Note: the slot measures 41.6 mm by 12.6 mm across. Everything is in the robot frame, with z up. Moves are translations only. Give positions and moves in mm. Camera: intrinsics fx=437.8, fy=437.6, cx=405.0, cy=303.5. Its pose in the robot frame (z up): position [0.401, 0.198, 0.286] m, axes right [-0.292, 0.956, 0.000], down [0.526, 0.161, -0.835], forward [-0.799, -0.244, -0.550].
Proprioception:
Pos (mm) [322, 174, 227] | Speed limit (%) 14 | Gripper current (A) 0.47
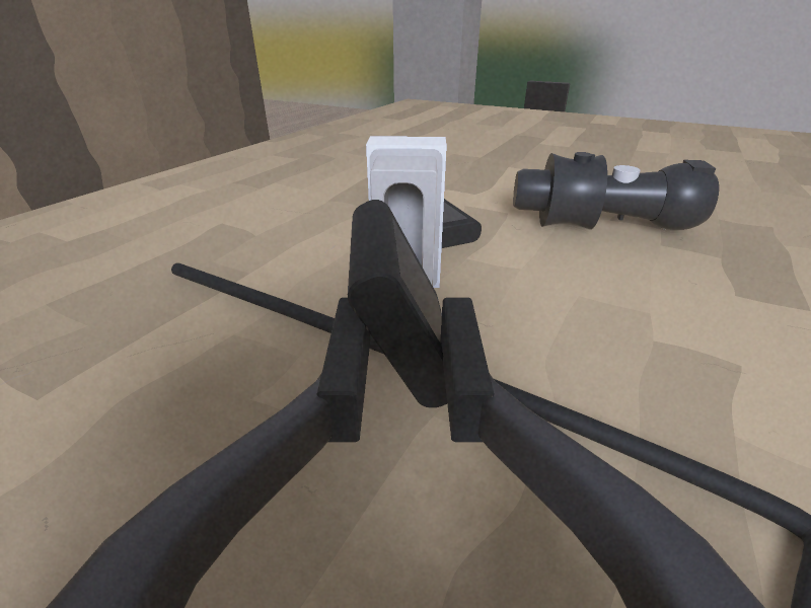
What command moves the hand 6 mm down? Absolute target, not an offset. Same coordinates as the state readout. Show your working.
Now at [322, 174, 227]
Move by [0, 0, -6]
x: 322 + 0 = 322
y: 174 + 0 = 174
z: 227 - 6 = 221
Final answer: [322, 174, 221]

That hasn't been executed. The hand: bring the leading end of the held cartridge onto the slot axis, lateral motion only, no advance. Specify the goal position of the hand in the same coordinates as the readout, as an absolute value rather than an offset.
[322, 175, 222]
